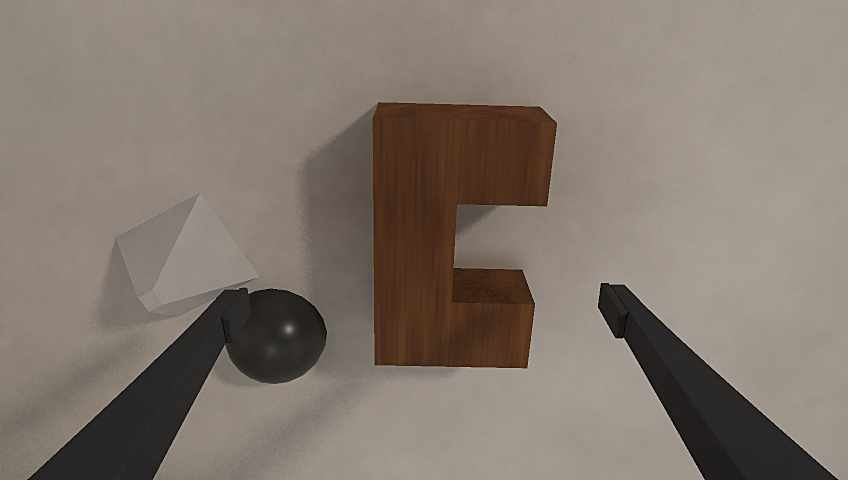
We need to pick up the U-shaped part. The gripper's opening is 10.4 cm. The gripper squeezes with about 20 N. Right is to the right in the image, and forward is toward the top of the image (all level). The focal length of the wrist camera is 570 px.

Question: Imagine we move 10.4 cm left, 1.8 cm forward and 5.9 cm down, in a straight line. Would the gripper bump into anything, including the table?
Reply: Yes

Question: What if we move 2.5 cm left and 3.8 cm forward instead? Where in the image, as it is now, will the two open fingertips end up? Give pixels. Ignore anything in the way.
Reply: (139, 176) and (523, 171)

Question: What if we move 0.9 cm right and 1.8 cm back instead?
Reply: (287, 350) and (621, 345)

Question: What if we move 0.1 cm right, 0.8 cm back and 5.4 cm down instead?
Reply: (293, 248) and (559, 244)

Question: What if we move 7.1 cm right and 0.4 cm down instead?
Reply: (487, 292) and (828, 287)
